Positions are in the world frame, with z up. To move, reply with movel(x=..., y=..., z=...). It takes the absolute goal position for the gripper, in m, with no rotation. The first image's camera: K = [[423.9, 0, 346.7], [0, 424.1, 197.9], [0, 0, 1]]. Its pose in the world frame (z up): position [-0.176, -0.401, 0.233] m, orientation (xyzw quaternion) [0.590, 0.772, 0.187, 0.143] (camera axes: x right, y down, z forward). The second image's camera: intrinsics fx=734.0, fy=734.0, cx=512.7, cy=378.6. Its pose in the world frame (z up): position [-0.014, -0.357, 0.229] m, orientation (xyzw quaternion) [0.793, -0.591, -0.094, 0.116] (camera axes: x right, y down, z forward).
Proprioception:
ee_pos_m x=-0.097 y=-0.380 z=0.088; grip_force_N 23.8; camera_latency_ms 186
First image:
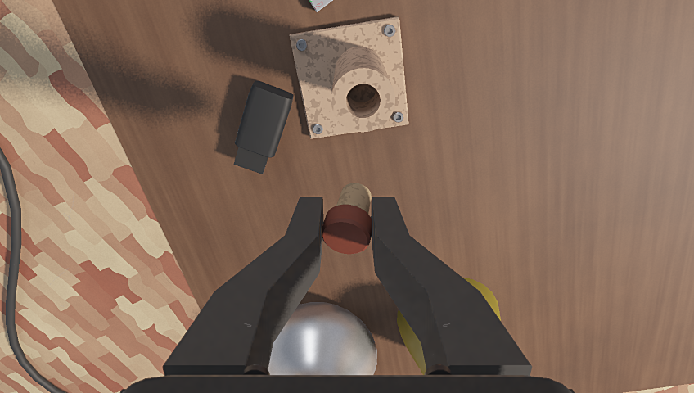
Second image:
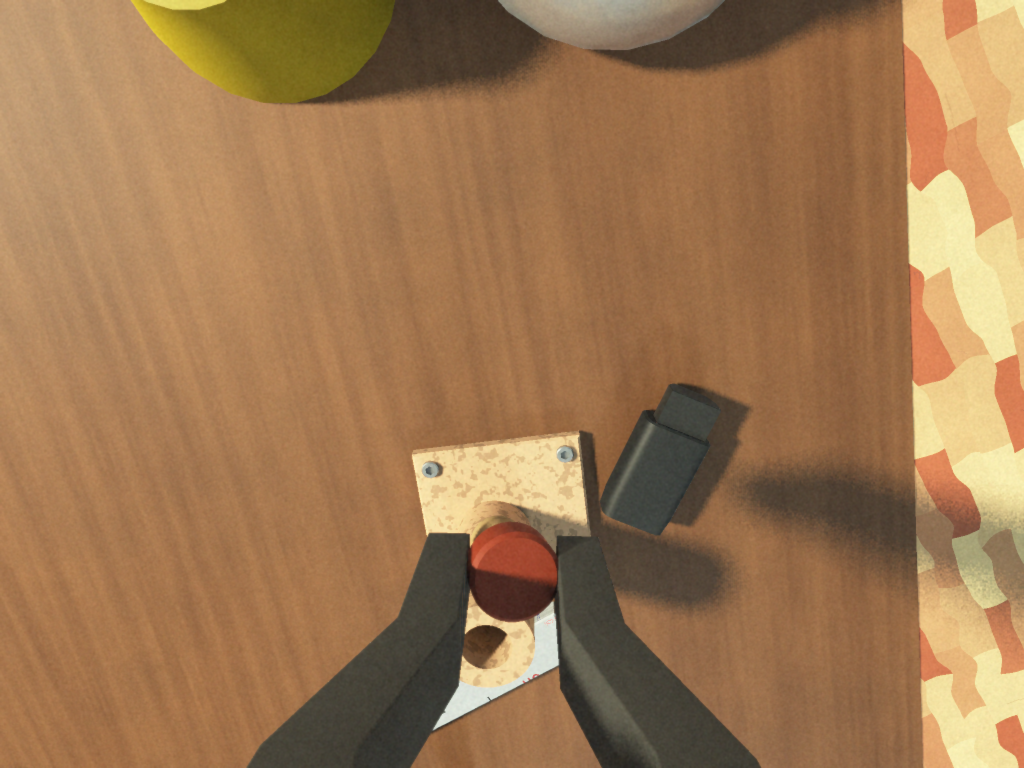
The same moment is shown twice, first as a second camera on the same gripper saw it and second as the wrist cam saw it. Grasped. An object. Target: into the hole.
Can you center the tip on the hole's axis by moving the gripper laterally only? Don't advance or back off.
movel(x=-0.133, y=-0.387, z=0.088)
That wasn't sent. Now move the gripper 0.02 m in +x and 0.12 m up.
movel(x=-0.077, y=-0.380, z=0.208)
